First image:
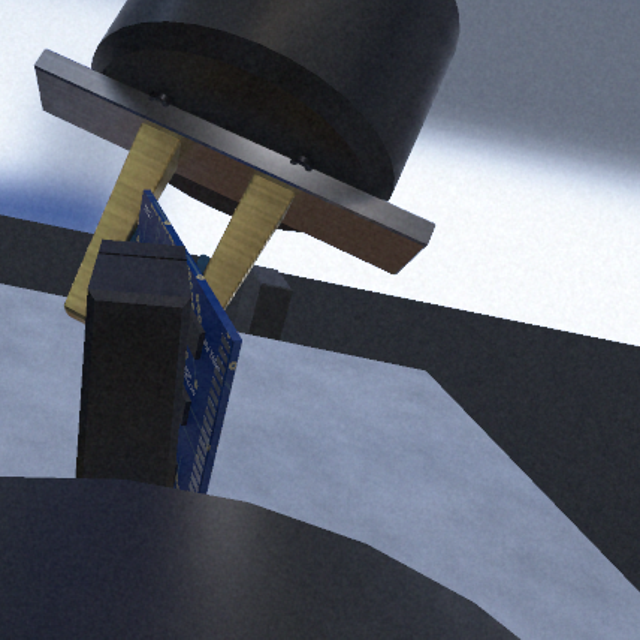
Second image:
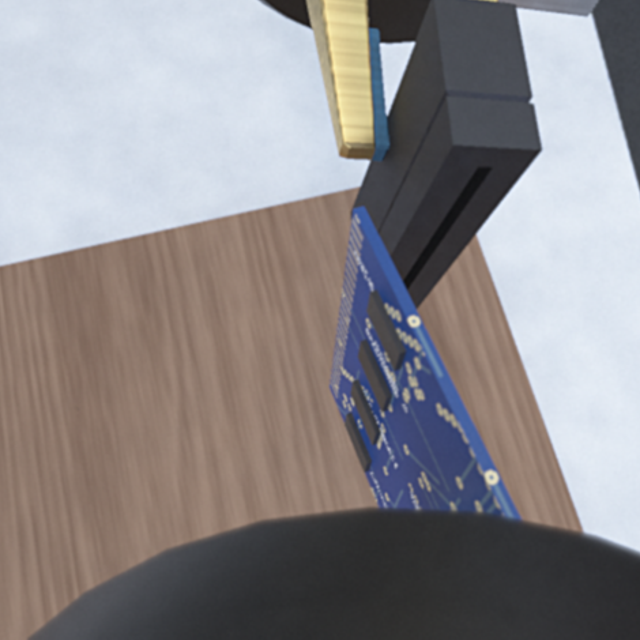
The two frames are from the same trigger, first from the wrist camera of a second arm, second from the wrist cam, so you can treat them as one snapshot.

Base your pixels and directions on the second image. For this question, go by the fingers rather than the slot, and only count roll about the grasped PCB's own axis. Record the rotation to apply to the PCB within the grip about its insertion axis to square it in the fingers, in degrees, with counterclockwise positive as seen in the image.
+14°
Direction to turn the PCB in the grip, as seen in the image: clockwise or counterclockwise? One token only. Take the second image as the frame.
counterclockwise
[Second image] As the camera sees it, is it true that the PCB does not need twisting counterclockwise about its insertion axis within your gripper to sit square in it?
No
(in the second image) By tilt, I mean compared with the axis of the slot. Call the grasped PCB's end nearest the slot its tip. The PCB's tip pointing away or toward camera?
away
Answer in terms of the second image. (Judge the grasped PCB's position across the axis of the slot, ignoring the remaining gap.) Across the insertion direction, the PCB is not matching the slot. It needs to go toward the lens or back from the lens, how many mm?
Toward the lens, 5.0 mm.
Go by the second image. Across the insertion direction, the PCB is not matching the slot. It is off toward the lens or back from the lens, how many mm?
Back from the lens, 5.0 mm.
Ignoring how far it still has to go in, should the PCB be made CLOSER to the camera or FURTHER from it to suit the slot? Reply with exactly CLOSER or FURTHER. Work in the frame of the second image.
CLOSER
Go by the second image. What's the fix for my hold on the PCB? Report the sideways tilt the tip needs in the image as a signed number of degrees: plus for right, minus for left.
19°
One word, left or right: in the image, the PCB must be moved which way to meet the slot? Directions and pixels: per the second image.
right
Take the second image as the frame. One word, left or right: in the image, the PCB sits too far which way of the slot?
left
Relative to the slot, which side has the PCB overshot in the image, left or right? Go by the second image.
Left
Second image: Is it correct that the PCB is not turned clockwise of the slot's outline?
Yes
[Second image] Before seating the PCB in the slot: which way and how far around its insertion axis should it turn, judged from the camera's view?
clockwise 2°
